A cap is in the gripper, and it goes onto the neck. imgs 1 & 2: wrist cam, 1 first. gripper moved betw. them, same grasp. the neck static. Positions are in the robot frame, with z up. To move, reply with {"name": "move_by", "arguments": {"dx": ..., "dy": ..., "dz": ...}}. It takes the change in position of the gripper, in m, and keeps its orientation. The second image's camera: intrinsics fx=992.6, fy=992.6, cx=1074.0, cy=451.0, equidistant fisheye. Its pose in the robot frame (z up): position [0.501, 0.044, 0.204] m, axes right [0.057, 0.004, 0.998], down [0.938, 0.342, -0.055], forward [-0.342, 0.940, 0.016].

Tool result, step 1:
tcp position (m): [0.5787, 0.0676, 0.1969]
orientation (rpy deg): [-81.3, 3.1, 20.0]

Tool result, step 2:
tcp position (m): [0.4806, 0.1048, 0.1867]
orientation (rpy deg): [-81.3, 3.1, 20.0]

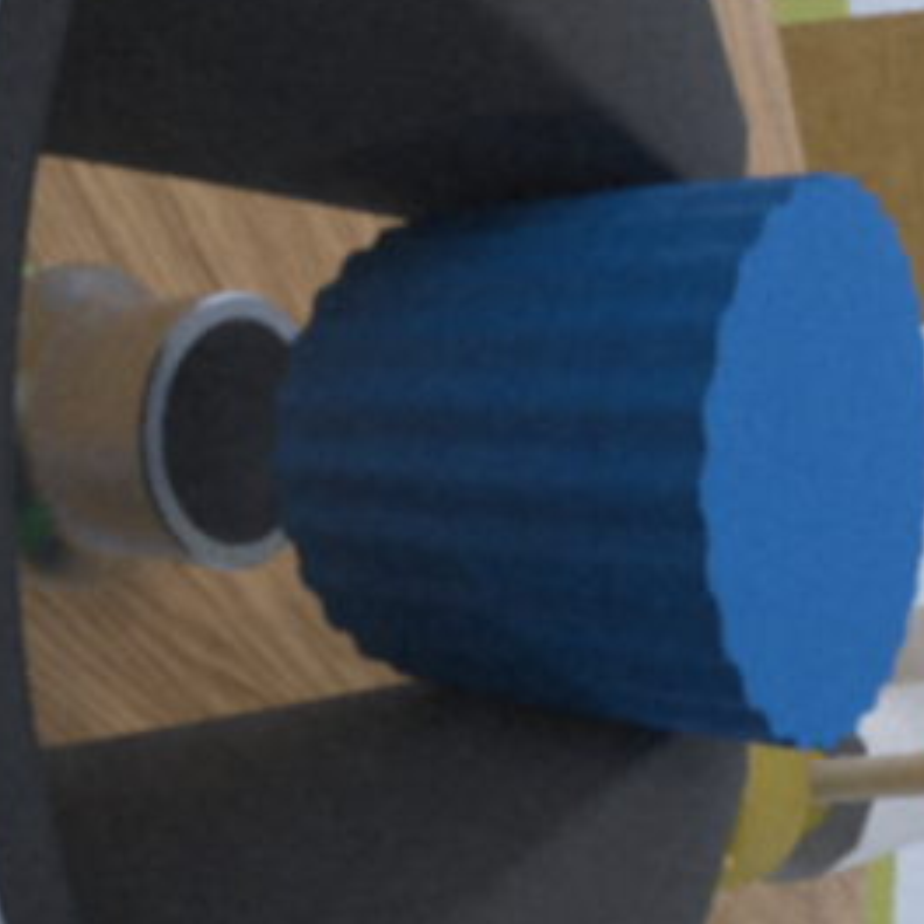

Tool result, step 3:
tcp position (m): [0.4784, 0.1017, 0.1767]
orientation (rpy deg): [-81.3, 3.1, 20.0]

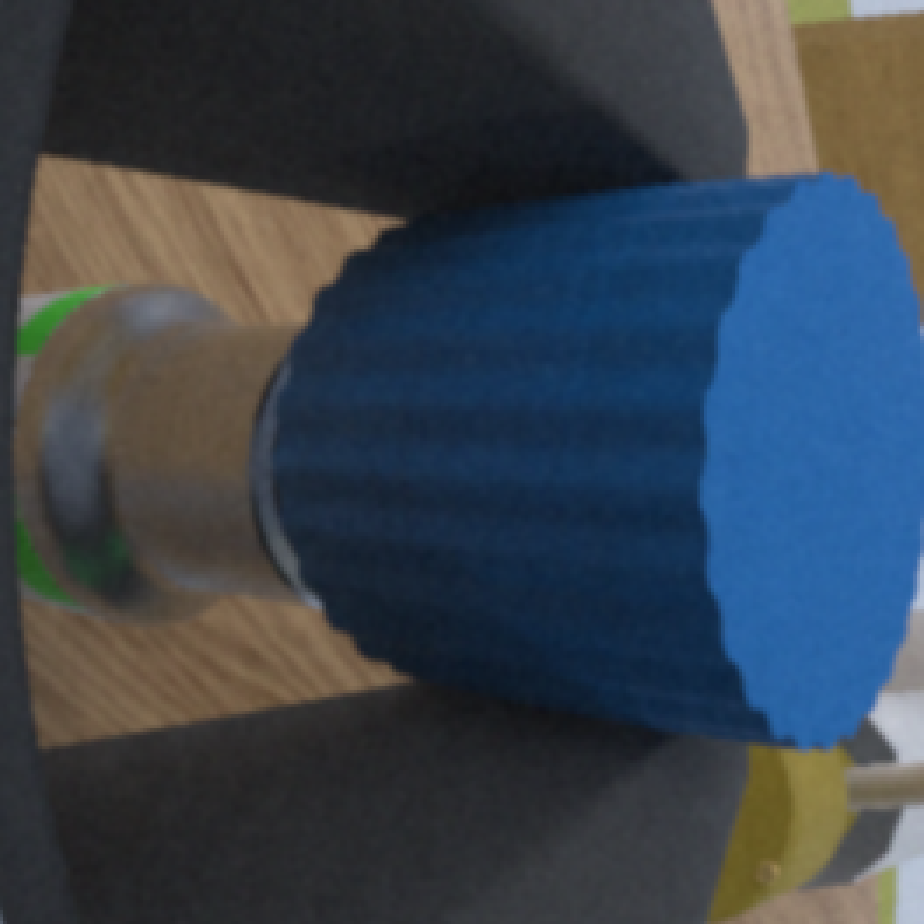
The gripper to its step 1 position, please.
{"name": "move_by", "arguments": {"dx": 0.1003, "dy": -0.0341, "dz": 0.0202}}
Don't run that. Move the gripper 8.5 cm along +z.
{"name": "move_by", "arguments": {"dx": 0.0000, "dy": 0.0000, "dz": 0.0850}}
